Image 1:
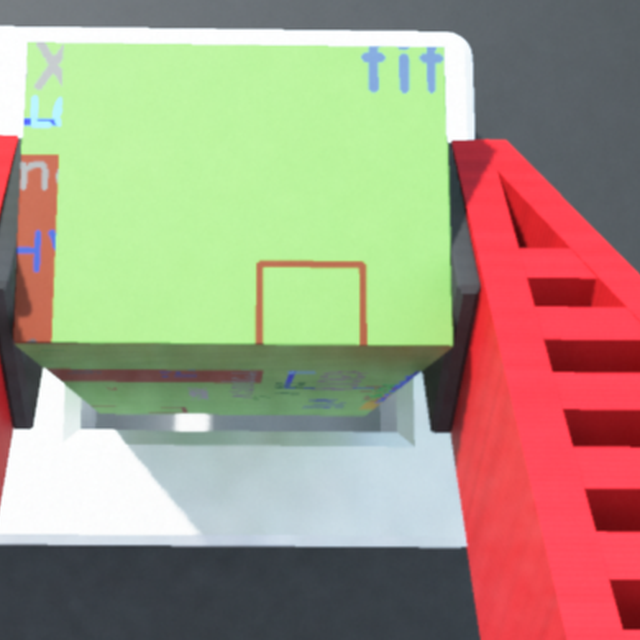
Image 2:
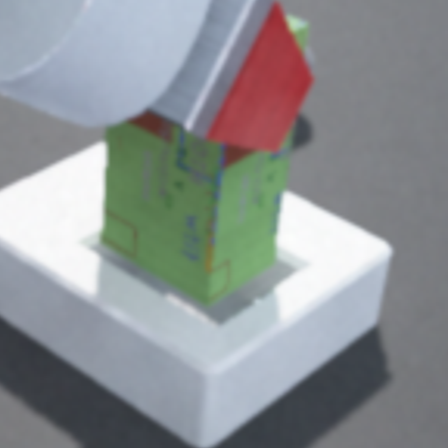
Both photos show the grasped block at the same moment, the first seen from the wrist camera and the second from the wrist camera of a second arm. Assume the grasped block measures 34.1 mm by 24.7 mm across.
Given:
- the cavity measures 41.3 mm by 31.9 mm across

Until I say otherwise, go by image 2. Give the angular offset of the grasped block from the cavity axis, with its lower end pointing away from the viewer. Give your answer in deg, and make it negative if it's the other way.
0

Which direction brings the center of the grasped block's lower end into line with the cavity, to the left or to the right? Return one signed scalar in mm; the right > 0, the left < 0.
1.7

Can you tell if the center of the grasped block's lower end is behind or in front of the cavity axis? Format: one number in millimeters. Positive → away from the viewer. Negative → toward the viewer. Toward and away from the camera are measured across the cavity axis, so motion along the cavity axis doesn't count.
-0.8

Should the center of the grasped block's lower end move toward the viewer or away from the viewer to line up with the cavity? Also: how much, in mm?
Away, 0.8 mm
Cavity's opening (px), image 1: [239, 307]
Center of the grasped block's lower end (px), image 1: [233, 320]
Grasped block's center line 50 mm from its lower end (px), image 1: [234, 229]
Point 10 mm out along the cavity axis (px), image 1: [240, 293]
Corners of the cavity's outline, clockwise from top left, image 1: [86, 188], [394, 191], [399, 431], [78, 428]
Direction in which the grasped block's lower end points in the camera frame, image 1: [-0.01, 0.20, 0.98]
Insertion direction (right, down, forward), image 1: [-0.01, 0.20, 0.98]
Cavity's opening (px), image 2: [194, 253]
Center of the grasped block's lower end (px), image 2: [187, 253]
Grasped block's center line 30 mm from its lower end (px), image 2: [197, 146]
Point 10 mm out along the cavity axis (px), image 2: [197, 218]
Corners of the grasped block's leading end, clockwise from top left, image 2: [99, 243], [169, 205], [275, 264], [207, 307]
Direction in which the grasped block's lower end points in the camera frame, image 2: [-0.07, 0.83, 0.55]
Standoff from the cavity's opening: 0.1 mm
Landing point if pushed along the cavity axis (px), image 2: [187, 254]
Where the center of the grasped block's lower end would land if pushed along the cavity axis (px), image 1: [233, 320]

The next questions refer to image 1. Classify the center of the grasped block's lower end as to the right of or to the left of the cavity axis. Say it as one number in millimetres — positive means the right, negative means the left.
-0.8

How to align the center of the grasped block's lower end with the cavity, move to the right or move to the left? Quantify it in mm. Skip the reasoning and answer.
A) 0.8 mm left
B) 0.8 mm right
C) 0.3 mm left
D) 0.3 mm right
B

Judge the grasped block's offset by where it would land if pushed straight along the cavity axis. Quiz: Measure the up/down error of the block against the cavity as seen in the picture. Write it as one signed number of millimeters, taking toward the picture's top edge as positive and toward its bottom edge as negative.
-1.7 mm

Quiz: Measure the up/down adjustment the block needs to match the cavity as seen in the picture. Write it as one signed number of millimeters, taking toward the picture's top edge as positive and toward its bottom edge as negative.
+1.7 mm
